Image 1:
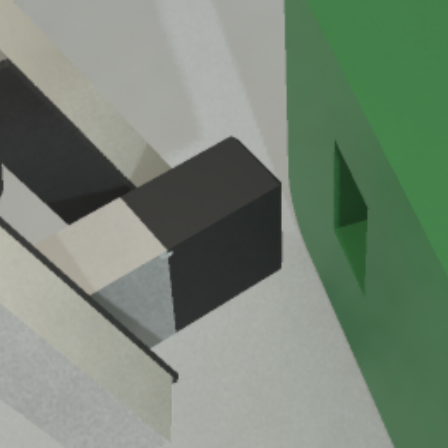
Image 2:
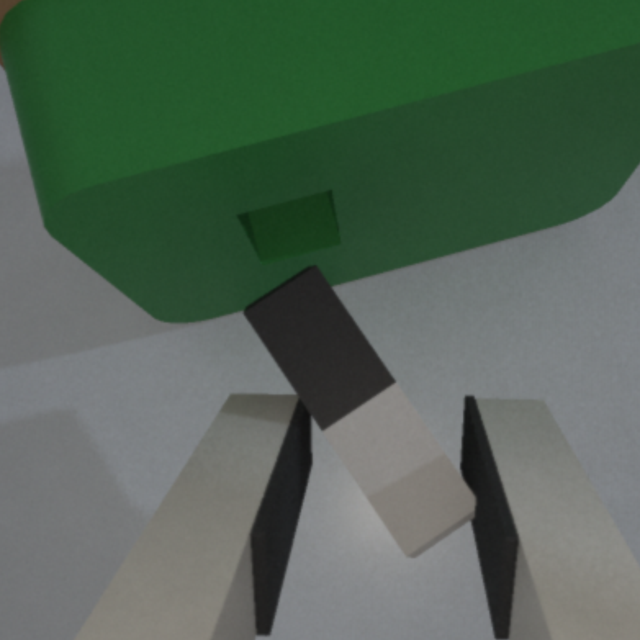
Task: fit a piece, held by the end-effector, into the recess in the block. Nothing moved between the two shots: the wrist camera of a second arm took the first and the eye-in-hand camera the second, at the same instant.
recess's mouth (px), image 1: (349, 219)
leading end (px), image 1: (261, 200)
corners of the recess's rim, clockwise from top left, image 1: (334, 138), (367, 207), (364, 296), (333, 229)
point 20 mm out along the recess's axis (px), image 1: (214, 256)
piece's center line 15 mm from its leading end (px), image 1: (171, 252)
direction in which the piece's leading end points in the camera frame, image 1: [0.79, -0.45, 0.41]
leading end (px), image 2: (286, 304)
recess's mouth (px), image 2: (293, 231)
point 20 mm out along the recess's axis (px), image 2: (329, 360)
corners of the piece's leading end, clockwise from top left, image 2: (245, 306), (308, 265), (321, 303), (268, 338)
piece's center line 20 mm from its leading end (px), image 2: (367, 423)
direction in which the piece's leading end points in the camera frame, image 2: [-0.56, -0.82, 0.08]
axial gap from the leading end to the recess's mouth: 12 mm
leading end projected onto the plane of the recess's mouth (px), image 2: (264, 224)
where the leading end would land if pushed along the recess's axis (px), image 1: (341, 178)
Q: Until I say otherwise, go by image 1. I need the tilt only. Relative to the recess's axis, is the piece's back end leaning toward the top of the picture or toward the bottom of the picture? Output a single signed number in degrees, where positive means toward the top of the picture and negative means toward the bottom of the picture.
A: -14
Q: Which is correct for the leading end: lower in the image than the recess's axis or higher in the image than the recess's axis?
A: higher
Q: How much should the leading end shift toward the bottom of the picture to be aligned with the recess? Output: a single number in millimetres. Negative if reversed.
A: 6
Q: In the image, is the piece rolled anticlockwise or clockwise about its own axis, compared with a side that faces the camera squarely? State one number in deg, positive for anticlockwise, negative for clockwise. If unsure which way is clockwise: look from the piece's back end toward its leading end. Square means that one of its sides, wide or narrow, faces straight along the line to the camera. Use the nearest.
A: 34
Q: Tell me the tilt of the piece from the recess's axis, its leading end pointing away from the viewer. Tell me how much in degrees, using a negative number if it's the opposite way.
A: 12
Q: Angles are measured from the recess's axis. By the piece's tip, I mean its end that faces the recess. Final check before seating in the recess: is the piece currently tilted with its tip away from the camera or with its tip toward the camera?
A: It is tilted with its tip 12° away from the camera.
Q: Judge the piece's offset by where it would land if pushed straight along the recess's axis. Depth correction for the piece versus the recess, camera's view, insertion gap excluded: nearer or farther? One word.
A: farther
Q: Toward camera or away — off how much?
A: 2 mm toward the camera.
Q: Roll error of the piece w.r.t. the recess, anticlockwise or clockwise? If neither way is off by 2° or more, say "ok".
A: ok
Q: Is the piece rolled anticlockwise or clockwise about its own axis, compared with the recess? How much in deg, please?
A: 0°
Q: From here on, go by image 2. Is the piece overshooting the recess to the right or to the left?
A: left
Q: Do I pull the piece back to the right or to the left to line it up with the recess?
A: right
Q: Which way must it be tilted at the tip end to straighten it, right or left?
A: right
